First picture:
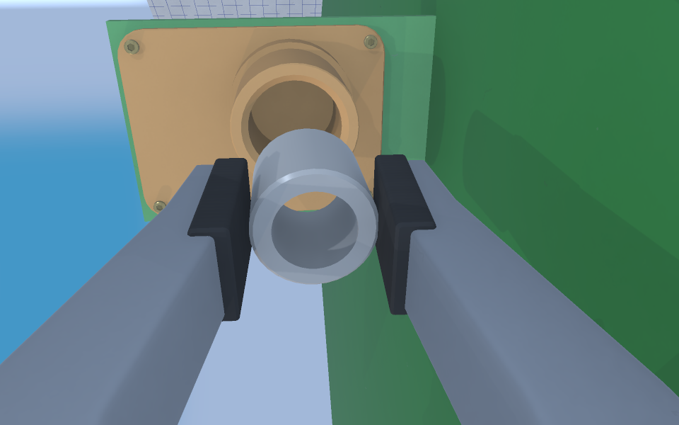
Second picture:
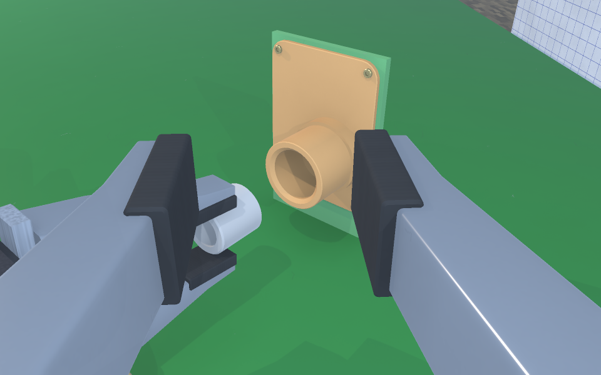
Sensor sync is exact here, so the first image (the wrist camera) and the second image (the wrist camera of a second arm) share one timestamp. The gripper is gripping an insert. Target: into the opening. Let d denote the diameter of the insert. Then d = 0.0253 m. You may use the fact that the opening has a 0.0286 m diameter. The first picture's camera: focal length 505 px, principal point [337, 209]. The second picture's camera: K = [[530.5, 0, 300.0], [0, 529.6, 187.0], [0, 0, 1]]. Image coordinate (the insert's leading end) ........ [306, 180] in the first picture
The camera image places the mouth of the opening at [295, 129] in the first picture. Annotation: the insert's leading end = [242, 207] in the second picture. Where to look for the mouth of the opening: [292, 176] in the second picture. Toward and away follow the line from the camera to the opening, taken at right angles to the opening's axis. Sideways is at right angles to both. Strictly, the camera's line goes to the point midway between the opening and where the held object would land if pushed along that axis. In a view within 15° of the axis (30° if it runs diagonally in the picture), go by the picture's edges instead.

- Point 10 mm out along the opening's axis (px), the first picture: [297, 140]
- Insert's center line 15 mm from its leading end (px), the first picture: [311, 207]
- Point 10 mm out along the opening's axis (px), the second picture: [280, 183]
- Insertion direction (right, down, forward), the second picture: [0.62, -0.40, 0.67]
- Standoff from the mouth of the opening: 38 mm
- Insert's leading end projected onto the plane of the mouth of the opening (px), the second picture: [291, 177]
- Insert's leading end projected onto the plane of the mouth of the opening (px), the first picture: [299, 132]

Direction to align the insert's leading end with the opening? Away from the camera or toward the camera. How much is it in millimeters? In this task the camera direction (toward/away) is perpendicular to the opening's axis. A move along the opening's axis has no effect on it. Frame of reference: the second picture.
1 mm toward

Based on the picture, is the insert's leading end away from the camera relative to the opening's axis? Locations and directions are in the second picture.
Yes
